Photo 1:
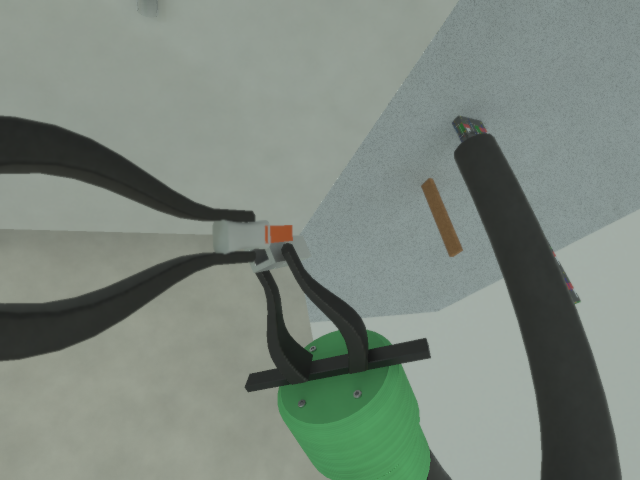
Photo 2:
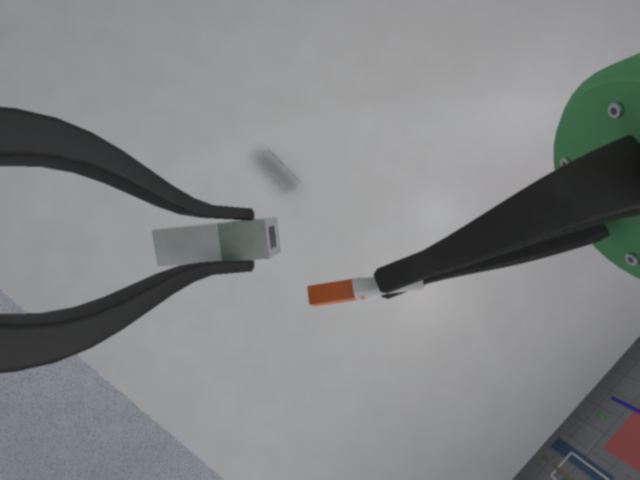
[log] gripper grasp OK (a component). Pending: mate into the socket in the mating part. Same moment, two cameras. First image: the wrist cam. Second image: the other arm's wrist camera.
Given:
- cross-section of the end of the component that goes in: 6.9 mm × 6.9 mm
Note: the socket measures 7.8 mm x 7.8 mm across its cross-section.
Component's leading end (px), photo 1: (286, 233)
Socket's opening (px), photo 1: (259, 255)
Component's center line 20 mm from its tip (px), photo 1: (258, 234)
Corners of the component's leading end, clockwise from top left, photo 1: (279, 225), (292, 225), (293, 240), (280, 240)
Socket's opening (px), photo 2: (273, 236)
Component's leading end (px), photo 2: (310, 296)
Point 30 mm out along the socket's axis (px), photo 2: (354, 230)
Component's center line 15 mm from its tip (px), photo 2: (350, 290)
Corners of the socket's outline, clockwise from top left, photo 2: (268, 227), (275, 225), (277, 245), (271, 249)
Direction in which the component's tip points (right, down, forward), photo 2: [-0.96, 0.18, 0.19]
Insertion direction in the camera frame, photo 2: [-0.98, 0.08, 0.20]
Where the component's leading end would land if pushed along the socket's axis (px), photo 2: (281, 297)
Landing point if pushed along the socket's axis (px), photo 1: (297, 232)
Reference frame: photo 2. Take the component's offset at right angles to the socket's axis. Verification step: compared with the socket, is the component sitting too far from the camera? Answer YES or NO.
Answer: YES
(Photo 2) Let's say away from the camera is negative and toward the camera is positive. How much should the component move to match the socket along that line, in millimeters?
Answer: +5.7 mm
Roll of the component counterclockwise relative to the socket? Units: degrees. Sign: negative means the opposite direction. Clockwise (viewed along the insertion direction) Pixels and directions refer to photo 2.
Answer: -24
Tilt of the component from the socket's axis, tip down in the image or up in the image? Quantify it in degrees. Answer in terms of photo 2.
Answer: 6° down
